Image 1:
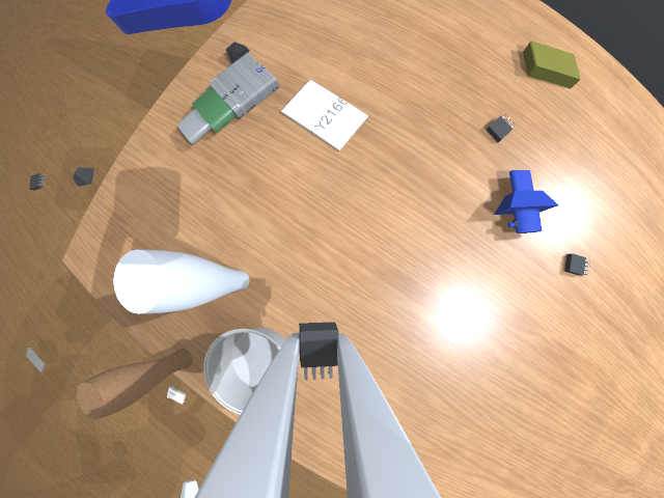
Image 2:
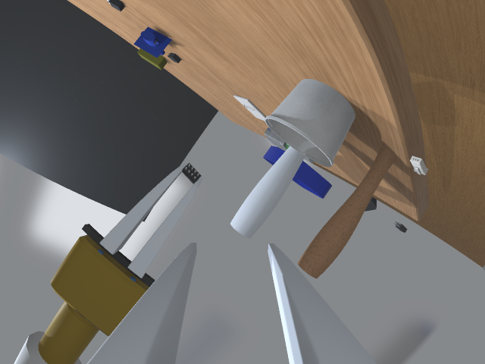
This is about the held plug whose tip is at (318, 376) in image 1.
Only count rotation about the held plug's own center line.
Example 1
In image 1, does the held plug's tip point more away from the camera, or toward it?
away
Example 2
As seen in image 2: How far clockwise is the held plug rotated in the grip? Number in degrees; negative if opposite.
6.7
